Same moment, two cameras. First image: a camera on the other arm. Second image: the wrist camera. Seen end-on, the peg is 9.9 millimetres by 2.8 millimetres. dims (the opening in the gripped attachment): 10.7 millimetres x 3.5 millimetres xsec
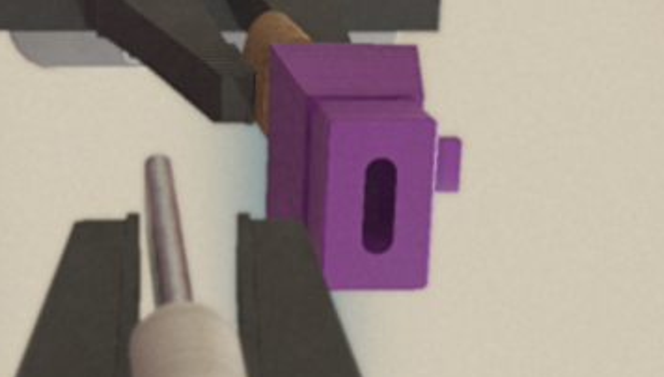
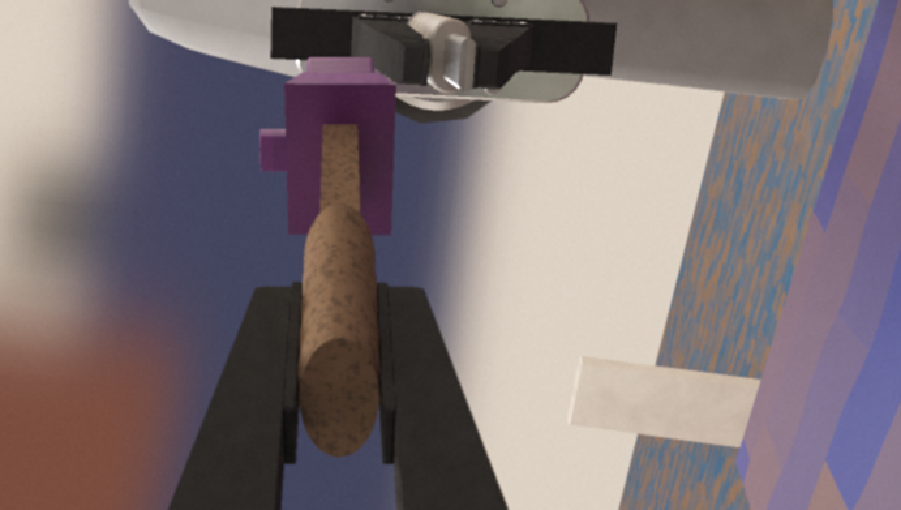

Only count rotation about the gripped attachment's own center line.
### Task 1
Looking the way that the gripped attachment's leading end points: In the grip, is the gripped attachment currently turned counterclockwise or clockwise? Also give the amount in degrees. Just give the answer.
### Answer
0°
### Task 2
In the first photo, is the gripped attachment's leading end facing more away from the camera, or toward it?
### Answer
toward
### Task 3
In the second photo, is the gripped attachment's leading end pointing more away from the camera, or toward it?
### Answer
away
